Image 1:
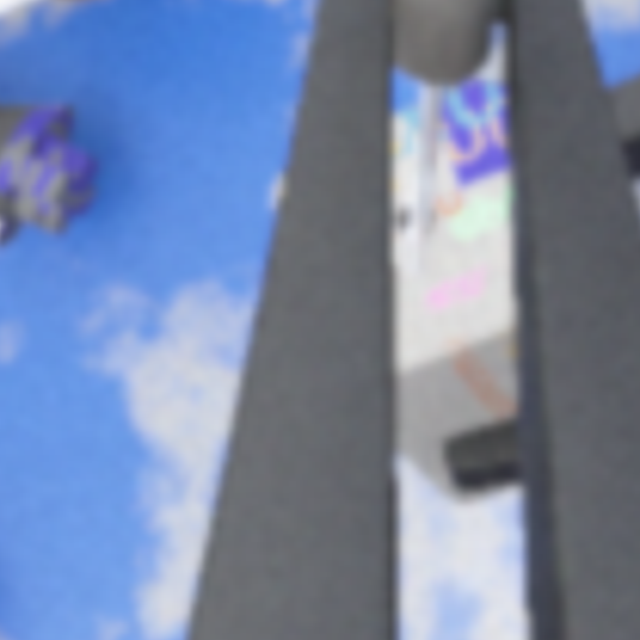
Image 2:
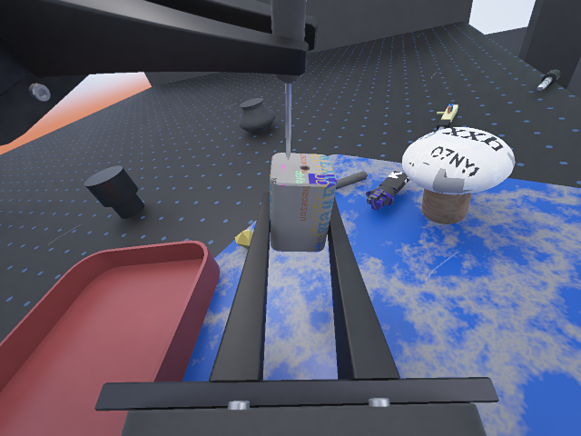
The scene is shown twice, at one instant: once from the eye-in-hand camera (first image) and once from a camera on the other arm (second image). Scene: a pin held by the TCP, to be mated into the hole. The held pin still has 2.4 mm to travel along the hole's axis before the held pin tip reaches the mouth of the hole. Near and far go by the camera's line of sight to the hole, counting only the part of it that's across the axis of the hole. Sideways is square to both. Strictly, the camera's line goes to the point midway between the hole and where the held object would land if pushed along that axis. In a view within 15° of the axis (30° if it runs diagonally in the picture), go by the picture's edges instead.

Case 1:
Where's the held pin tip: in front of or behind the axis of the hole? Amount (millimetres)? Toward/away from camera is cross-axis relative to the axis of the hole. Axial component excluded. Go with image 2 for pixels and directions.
Behind, 1.0 mm
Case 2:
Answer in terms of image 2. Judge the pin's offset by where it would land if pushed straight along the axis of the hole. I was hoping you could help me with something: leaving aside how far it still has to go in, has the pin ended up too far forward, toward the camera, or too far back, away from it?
back
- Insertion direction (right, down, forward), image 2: [-0.06, 0.77, 0.64]
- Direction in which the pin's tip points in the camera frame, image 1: [-0.06, 0.59, 0.80]
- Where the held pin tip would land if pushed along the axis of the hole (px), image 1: (420, 286)
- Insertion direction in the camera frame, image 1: [0.30, 0.51, 0.80]
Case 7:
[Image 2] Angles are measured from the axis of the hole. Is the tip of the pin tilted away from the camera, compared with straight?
Yes
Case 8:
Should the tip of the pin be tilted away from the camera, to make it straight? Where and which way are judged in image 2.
No
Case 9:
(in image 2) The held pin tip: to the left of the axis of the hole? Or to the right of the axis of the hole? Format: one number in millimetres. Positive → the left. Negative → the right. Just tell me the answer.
7.1
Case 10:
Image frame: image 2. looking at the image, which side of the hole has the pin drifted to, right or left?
left
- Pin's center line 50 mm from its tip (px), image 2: (288, 10)
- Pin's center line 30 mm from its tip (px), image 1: (434, 86)
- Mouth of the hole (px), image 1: (415, 216)
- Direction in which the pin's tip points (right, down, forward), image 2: [-0.03, 0.48, 0.87]
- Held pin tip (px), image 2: (288, 159)
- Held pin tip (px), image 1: (412, 275)
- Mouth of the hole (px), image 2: (305, 167)
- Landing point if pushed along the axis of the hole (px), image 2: (287, 164)
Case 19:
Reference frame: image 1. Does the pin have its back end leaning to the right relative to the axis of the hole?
Yes
